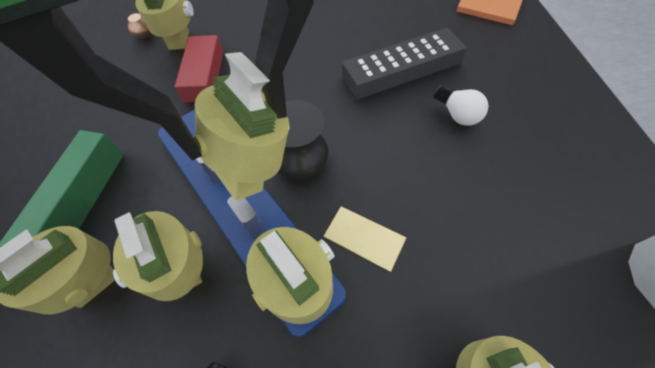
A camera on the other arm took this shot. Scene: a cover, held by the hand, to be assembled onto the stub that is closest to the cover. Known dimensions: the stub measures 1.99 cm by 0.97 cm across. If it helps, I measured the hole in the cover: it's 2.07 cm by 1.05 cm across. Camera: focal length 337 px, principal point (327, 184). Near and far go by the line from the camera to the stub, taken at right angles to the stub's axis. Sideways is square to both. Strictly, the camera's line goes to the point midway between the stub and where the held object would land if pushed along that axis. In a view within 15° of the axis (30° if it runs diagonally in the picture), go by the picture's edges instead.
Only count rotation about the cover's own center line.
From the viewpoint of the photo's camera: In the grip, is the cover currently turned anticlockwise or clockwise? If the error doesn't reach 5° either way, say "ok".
anticlockwise
